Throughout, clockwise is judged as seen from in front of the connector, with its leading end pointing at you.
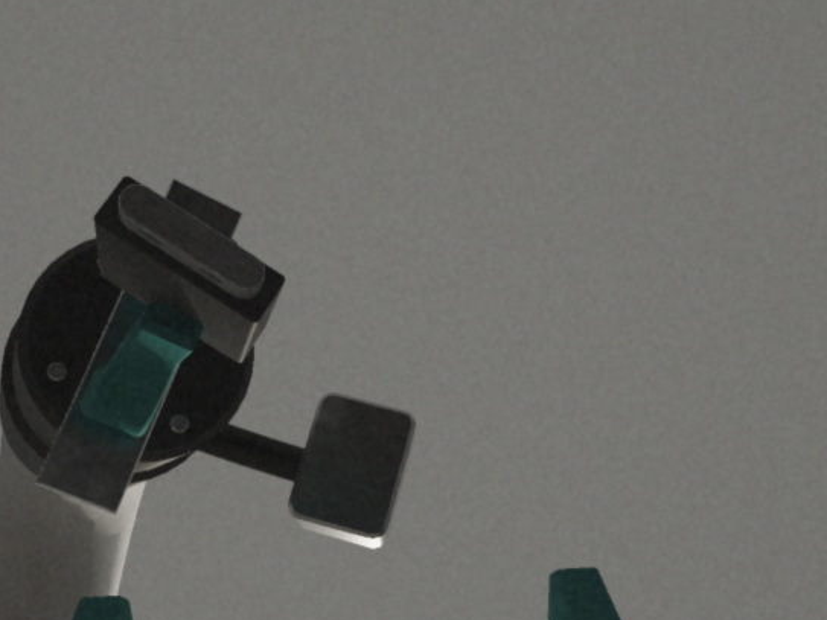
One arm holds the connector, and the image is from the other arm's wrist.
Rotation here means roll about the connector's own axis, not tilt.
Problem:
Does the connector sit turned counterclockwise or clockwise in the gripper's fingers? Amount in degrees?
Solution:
clockwise, 11°
